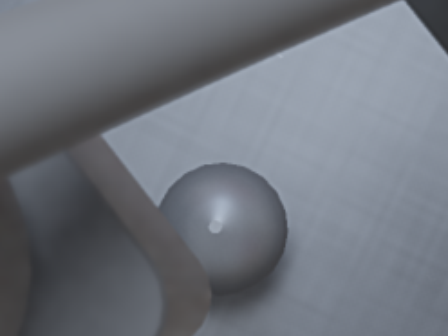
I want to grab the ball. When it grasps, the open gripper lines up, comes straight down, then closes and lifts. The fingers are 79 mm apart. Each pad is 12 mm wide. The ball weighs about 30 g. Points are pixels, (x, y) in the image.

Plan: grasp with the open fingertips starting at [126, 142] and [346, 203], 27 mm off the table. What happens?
It slips out of the fingers as they lift.
